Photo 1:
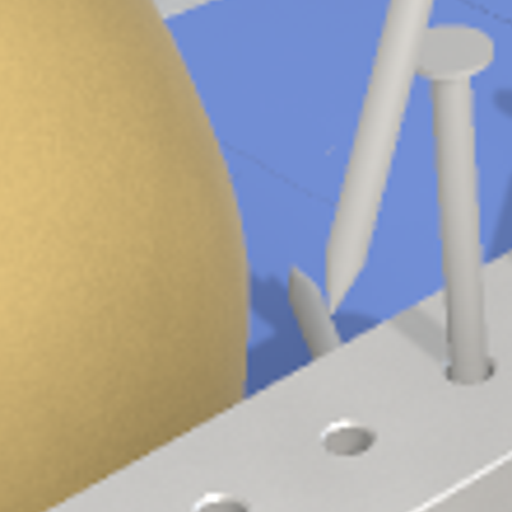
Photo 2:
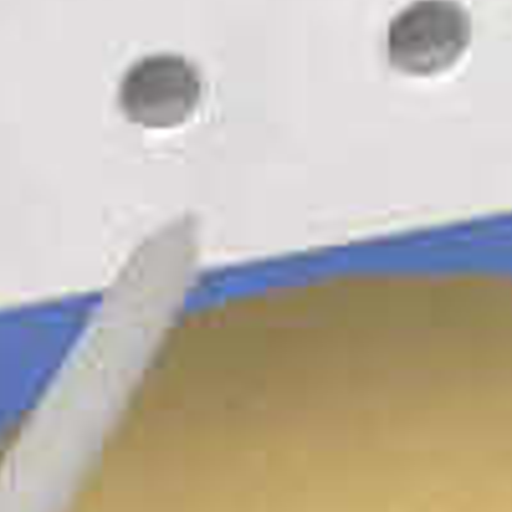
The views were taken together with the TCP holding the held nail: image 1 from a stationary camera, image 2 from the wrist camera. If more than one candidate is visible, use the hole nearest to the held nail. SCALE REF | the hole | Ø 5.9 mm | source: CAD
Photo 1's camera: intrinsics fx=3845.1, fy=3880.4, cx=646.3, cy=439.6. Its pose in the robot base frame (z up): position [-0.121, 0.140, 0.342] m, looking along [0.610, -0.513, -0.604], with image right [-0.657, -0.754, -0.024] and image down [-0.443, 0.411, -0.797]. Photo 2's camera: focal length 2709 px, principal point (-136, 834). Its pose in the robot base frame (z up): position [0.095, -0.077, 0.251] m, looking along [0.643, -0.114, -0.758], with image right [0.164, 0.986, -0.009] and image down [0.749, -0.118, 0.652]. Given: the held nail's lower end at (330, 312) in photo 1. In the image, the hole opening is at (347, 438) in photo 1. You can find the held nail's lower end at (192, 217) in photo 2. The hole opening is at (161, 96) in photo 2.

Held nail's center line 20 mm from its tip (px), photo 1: (370, 159)
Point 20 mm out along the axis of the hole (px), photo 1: (335, 301)
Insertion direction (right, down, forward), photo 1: [0.02, 0.80, 0.60]
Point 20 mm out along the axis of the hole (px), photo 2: (183, 225)
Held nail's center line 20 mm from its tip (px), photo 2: (109, 359)
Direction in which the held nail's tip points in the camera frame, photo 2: [0.35, -0.62, 0.70]
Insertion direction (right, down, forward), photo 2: [0.01, -0.65, 0.76]
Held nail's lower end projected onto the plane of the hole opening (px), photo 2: (171, 96)
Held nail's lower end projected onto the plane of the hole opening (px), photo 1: (342, 440)
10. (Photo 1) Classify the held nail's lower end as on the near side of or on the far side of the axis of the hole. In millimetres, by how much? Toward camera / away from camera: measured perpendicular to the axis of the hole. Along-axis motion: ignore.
0 mm
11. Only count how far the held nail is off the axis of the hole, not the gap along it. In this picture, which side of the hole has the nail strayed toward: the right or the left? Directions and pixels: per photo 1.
It has strayed toward the left.
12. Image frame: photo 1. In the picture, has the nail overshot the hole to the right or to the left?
It has overshot to the left.
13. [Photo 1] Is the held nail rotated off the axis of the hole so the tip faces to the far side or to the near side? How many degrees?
9° to the near side
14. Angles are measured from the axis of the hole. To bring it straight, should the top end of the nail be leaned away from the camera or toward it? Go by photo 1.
Lean it 9 degrees toward the camera.
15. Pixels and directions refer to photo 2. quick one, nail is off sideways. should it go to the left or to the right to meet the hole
to the left
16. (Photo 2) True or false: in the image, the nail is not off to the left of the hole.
True
